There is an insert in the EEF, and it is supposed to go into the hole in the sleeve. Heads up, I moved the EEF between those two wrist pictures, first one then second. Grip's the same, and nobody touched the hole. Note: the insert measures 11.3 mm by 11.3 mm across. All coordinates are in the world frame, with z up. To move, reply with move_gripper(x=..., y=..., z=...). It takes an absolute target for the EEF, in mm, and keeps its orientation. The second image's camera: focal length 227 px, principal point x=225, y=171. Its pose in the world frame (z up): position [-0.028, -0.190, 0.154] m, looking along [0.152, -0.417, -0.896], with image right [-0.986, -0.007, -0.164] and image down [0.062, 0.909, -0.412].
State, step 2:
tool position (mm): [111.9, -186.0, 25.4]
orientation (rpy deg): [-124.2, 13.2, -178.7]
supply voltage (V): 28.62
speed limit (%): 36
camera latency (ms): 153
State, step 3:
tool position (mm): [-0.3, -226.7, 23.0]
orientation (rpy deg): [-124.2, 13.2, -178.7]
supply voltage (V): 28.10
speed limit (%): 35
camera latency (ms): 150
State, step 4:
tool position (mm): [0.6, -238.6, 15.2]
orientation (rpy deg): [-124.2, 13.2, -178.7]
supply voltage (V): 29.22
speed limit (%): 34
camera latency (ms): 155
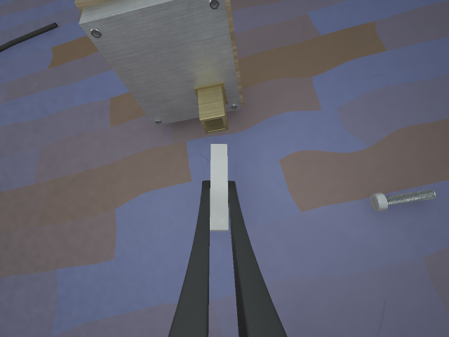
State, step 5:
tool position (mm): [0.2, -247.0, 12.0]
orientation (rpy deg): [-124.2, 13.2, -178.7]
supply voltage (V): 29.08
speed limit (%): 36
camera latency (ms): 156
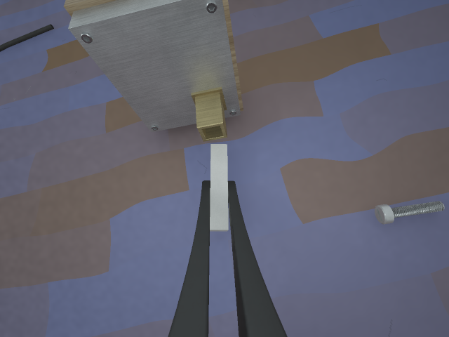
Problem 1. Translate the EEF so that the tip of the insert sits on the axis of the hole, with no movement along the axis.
move_gripper(x=0.8, y=-246.9, z=28.4)
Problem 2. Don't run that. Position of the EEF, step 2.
[111.9, -186.0, 25.4]
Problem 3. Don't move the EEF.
move_gripper(x=0.2, y=-247.0, z=12.0)
